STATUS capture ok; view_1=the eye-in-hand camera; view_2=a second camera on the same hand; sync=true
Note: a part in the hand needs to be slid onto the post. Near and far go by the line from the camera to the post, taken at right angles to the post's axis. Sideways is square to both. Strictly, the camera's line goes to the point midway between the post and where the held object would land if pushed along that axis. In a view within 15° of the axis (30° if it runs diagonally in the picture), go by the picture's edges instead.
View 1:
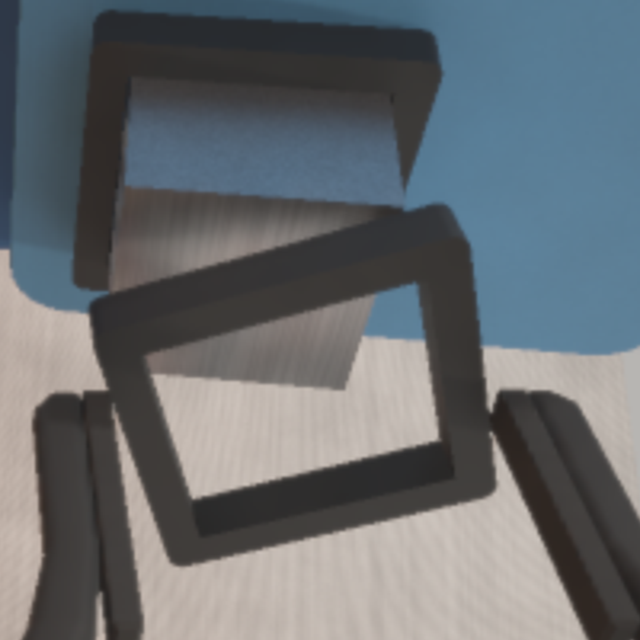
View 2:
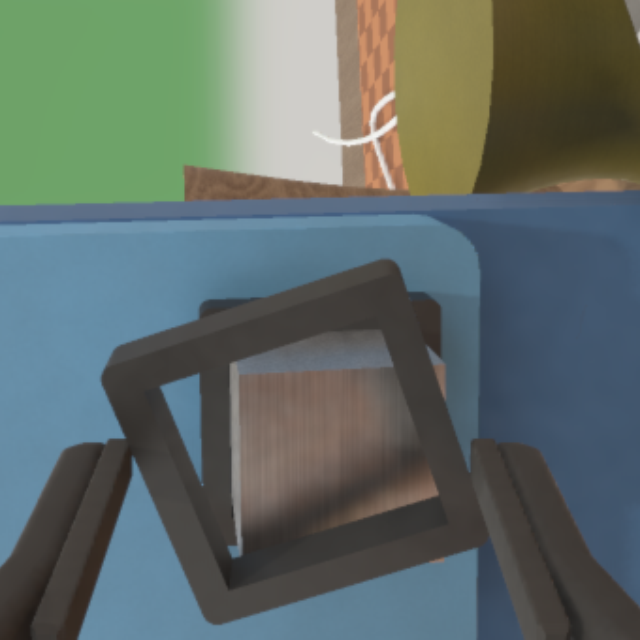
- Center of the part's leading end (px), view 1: (292, 381)
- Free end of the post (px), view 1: (241, 294)
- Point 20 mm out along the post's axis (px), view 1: (245, 471)
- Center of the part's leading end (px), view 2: (299, 432)
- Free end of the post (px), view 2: (344, 470)
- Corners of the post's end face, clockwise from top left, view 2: (238, 374), (445, 364), (444, 561), (242, 577)
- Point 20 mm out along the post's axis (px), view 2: (385, 563)
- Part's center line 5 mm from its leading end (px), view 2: (299, 457)
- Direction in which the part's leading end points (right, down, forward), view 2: [0.00, -0.24, 0.97]
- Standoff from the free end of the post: 4.2 mm
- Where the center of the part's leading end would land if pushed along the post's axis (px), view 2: (294, 418)
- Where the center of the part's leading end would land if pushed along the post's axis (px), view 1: (290, 347)

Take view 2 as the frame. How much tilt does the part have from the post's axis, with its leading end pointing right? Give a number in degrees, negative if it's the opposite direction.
10

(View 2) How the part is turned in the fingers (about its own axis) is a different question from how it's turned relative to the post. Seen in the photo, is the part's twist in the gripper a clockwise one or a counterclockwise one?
It's a counterclockwise twist.

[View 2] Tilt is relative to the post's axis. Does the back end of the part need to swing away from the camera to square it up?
No

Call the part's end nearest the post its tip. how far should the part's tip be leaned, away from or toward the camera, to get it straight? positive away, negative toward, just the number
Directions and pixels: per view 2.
+5°

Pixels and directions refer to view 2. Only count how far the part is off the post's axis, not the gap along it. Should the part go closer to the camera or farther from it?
Farther

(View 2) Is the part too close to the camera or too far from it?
Too close

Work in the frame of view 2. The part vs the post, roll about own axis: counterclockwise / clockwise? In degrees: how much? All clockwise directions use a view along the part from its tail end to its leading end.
Counterclockwise, 19°

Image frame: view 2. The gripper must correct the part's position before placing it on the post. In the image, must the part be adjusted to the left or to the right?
To the right

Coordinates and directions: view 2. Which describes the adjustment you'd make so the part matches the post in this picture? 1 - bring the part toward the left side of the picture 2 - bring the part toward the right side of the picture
2
